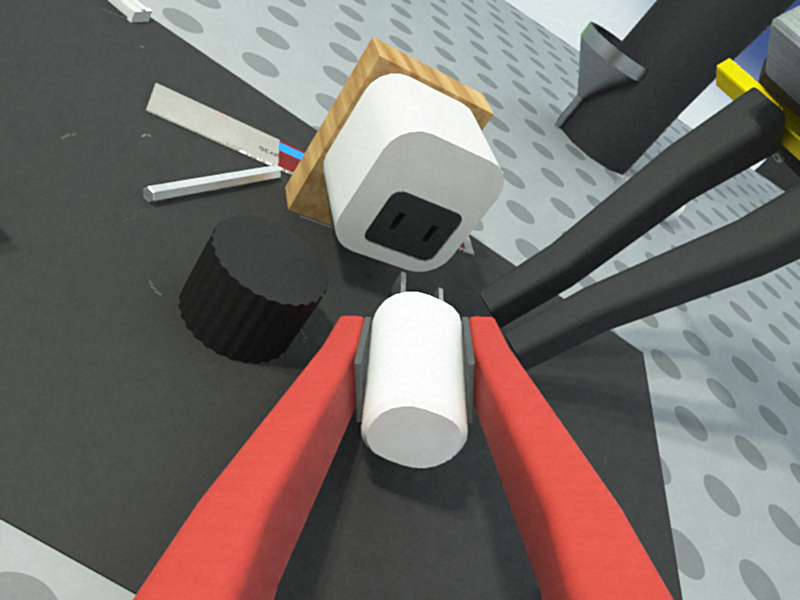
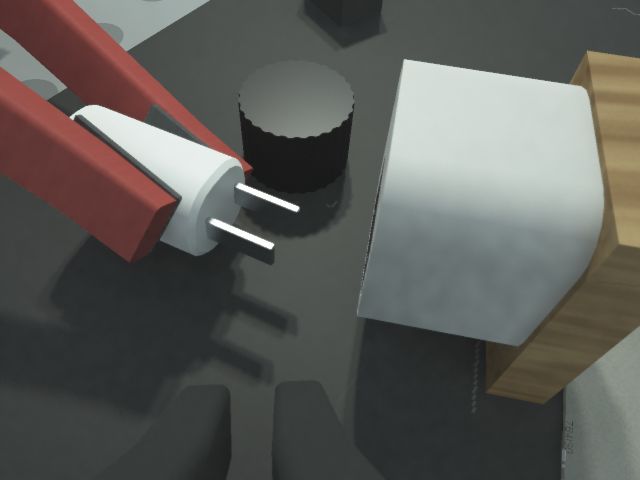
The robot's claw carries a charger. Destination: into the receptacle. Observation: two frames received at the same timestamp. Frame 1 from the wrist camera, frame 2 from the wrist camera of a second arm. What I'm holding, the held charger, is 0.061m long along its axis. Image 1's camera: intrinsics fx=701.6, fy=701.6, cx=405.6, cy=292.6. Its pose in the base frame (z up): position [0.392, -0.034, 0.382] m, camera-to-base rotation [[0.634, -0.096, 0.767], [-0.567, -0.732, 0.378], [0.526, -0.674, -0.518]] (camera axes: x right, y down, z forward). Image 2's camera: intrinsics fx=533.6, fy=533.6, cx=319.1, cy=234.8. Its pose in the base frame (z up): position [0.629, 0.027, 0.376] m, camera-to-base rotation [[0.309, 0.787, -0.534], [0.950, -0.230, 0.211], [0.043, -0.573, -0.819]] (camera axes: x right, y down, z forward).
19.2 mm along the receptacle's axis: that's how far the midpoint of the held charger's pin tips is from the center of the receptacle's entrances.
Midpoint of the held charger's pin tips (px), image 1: (417, 286)
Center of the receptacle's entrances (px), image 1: (413, 228)
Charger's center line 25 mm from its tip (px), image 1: (416, 340)
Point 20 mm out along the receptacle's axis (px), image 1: (427, 269)
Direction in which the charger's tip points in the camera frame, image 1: [0.03, -0.60, 0.80]
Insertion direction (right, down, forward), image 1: [-0.19, -0.69, 0.70]
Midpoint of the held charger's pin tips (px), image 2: (286, 236)
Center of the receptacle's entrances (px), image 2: (372, 225)
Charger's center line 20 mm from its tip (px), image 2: (213, 206)
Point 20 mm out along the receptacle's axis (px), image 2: (284, 210)
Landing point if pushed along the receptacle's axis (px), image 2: (367, 251)
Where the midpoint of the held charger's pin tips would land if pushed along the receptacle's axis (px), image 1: (405, 246)
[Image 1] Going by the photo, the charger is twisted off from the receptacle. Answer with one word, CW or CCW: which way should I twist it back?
CW
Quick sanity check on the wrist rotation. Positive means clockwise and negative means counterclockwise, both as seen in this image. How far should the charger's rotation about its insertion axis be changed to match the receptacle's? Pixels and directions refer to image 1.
5°
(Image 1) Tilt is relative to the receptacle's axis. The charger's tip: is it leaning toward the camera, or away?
away
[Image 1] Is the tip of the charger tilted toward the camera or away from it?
away
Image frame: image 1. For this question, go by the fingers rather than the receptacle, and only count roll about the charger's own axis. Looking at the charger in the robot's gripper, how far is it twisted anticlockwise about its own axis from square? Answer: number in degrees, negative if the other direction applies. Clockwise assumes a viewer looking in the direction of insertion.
-28
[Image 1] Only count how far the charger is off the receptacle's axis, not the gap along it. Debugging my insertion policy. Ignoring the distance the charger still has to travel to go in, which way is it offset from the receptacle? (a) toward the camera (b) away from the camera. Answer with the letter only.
b
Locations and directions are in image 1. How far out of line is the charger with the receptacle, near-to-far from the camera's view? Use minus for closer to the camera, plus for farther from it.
+6.6 mm
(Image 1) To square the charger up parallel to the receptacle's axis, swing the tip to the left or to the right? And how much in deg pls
10° left
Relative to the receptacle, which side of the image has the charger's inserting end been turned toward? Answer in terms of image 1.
Right
